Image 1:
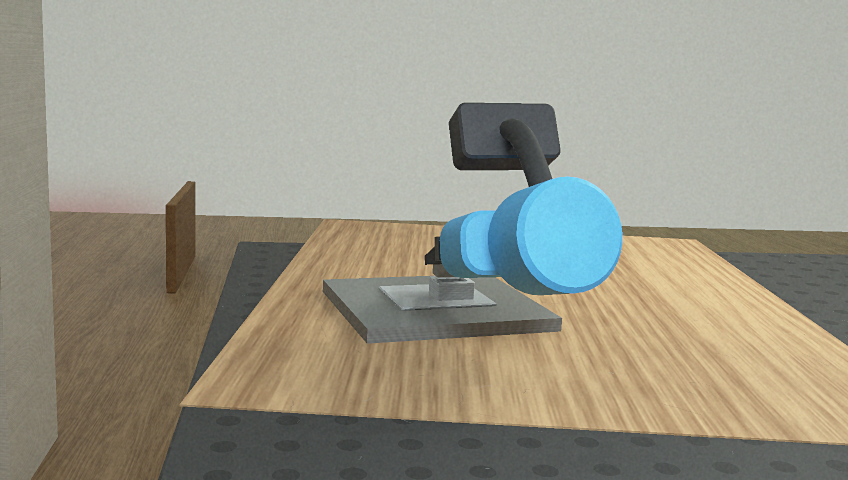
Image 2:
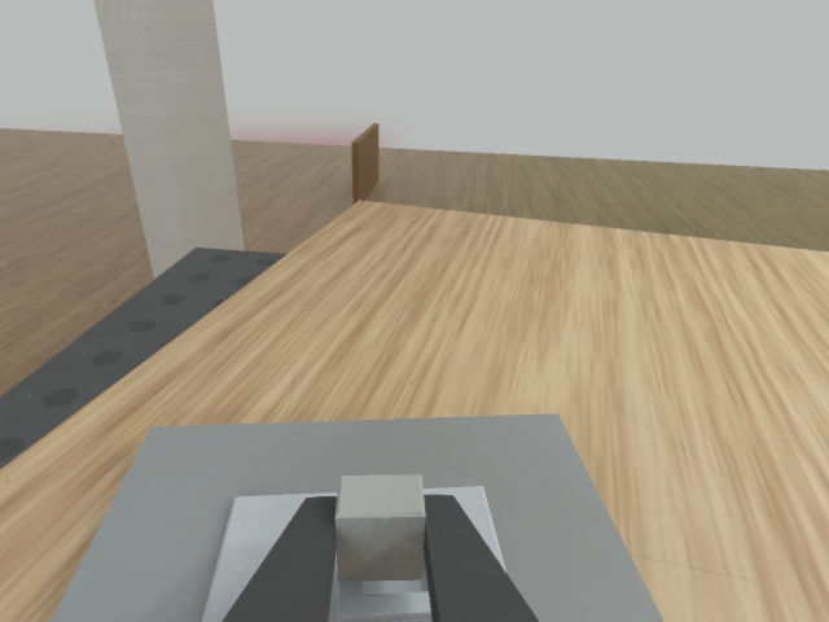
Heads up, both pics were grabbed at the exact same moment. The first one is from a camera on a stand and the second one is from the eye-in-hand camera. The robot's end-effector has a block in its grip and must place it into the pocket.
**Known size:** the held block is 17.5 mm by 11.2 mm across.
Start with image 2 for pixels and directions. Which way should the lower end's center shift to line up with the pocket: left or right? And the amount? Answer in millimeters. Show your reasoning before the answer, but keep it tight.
Lower end at (379, 559), pocket at (402, 565)
Gap along the axis ≈ 3.0 mm
Pushed straight in, it lands at (379, 568)
Its miss has a component of 22.7 px left
Scale that way ≈ 4.48 px/mm
Offset = 22.7 / 4.48 = 5.1 mm
=> Right, 5.1 mm
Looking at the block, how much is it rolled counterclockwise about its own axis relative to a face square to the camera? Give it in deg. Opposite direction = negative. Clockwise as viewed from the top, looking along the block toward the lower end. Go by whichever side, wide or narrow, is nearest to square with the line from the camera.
1
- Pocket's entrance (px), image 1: (452, 279)
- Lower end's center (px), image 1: (446, 275)
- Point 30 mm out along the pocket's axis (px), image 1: (454, 239)
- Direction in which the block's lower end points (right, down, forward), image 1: [-0.06, 0.98, 0.20]
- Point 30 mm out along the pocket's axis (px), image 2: (405, 465)
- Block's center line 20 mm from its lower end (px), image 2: (380, 493)
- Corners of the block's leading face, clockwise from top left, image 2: (344, 541), (415, 540), (417, 579), (341, 580)
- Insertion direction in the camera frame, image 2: [-0.03, 0.88, 0.48]
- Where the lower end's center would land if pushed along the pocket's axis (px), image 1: (445, 279)
